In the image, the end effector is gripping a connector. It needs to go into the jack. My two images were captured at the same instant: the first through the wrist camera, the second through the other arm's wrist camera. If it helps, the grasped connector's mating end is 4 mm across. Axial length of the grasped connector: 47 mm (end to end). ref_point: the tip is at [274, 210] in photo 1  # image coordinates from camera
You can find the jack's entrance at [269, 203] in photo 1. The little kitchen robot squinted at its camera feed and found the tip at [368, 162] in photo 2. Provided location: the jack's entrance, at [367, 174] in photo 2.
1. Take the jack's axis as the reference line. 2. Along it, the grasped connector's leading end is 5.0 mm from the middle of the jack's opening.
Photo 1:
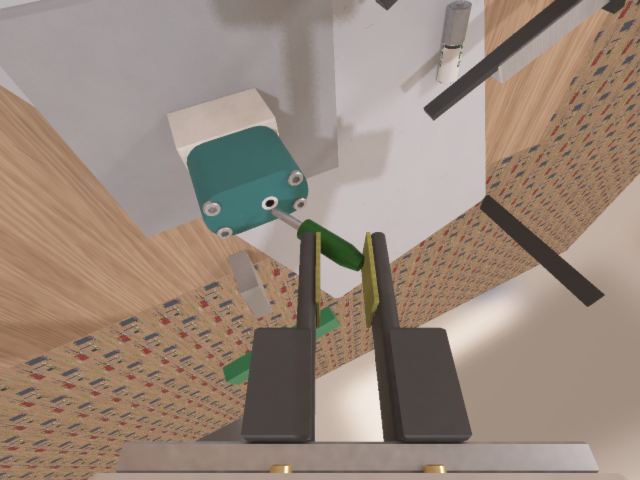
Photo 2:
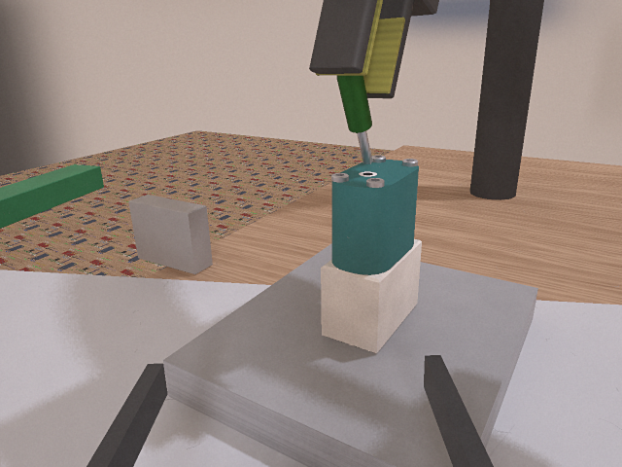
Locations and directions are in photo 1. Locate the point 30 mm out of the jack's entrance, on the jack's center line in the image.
[294, 252]
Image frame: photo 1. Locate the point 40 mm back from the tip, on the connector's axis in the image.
[347, 255]
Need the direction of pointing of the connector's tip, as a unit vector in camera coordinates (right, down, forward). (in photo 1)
[-0.77, -0.48, 0.43]
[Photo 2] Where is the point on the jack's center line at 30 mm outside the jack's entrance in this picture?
[369, 100]
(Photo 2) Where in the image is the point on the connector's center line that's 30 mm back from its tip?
[354, 98]
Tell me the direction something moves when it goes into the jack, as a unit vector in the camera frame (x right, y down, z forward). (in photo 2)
[0.02, 0.93, 0.38]
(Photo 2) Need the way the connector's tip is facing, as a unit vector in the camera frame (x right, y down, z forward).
[0.25, 0.69, 0.68]
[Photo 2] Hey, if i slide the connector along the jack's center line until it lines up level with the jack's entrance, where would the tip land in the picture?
[367, 174]
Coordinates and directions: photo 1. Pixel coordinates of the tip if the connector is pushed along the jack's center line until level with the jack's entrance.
[270, 203]
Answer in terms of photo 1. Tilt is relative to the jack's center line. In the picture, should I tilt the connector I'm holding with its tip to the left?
No
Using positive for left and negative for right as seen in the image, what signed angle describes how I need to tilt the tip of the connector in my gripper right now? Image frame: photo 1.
-25°
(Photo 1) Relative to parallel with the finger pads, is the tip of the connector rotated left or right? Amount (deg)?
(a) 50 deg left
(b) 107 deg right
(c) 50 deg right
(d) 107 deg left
a
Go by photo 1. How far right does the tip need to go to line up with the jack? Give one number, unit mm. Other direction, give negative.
0
